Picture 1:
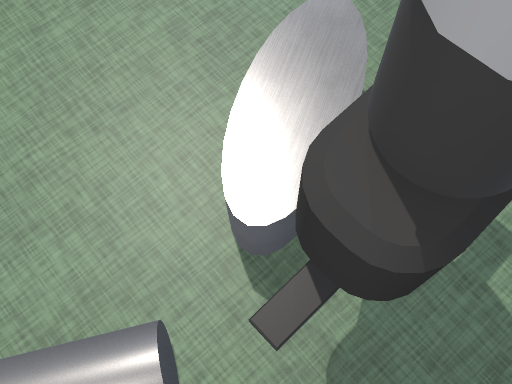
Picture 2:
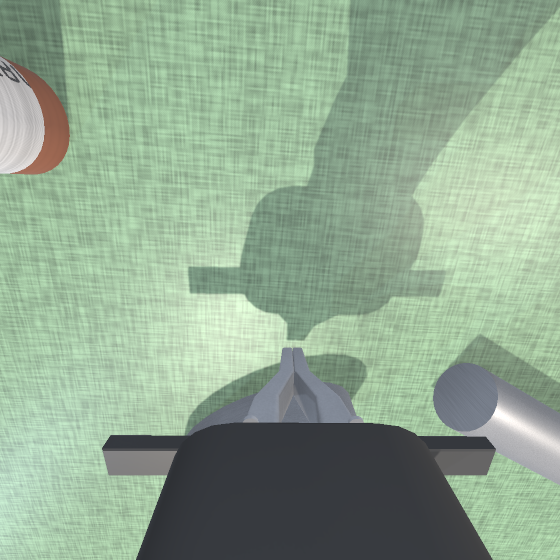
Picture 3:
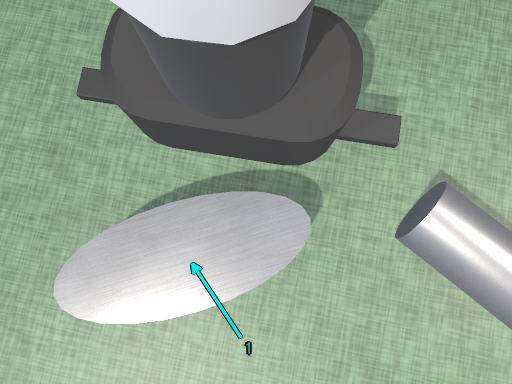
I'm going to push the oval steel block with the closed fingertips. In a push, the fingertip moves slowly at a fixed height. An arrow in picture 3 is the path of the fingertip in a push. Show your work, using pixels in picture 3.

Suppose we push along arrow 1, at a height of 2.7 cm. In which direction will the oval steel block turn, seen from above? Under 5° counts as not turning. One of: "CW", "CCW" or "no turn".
Center of mass: [190, 256]
Path: [240, 336] to [192, 264]
Looking along the push, its line passes 0.1 cm left of the center of mass.
That leaves almost no lever to turn it.
Answer: no turn
